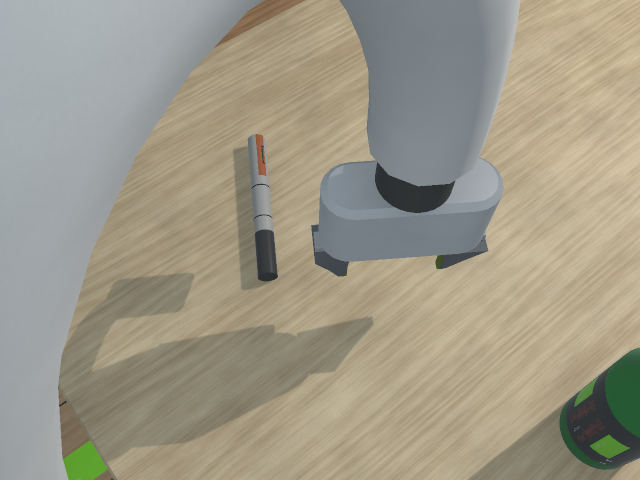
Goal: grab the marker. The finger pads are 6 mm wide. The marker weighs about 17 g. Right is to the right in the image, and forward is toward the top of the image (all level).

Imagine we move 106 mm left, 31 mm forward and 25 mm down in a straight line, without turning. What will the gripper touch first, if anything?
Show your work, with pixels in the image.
Path of the gripper's tip: [391, 269] to [253, 247]
Height above the table: 48 mm to 23 mm
Nothing is in the way.
Answer: Nothing
